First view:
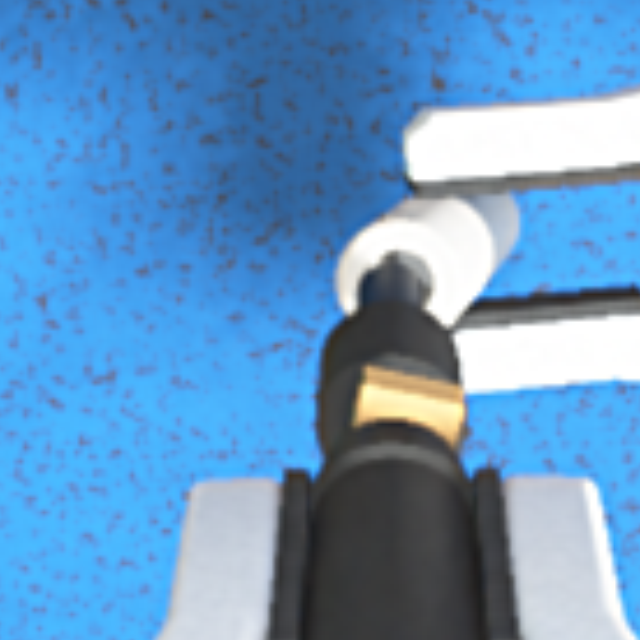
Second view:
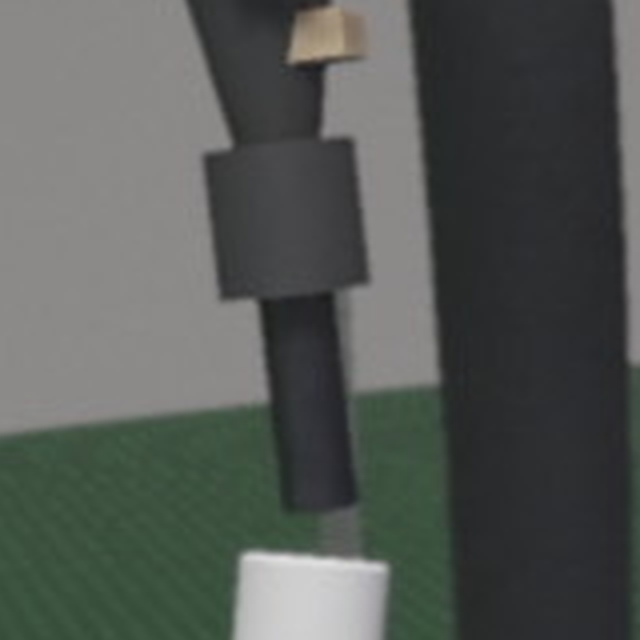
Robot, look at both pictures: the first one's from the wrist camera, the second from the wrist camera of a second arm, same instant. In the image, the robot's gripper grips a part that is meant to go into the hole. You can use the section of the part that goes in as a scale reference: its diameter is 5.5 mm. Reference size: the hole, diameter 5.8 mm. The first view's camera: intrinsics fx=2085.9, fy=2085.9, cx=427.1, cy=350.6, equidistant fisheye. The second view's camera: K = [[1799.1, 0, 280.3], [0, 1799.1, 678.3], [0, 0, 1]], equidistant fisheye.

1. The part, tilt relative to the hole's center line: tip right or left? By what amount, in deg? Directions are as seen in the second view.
right, 11°
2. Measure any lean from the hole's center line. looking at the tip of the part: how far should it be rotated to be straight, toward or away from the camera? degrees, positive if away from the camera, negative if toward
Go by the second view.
-11°
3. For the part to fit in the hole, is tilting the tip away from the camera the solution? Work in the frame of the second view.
No
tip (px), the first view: (390, 291)
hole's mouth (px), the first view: (397, 284)
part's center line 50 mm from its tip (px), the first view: (393, 600)
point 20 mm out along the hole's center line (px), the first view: (345, 332)
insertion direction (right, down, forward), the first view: [0.18, -0.21, 0.96]
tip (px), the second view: (320, 507)
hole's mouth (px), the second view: (315, 559)
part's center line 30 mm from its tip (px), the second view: (270, 85)
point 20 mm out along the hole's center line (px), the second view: (337, 281)
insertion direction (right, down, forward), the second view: [-0.08, 0.99, 0.07]
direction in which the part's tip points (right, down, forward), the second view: [0.12, 0.96, 0.25]
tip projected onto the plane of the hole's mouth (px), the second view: (316, 559)
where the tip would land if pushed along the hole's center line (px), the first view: (398, 283)
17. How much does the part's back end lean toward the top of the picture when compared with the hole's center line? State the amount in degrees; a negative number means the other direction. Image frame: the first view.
-11
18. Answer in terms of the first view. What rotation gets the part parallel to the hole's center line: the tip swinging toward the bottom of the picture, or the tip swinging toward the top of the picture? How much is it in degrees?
down, 11°
